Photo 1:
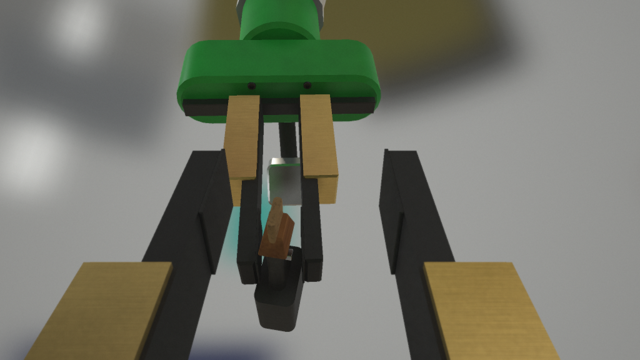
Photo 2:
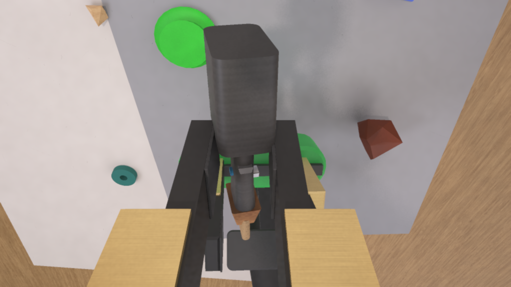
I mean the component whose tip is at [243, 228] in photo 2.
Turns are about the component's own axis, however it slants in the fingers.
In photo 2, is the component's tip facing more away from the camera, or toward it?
away

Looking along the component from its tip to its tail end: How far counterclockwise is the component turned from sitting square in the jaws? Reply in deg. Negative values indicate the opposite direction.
-12.3

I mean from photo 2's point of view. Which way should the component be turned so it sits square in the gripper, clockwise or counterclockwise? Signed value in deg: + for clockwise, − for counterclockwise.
+12.3

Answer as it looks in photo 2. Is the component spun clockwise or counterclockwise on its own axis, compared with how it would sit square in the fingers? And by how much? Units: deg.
12.3° counterclockwise
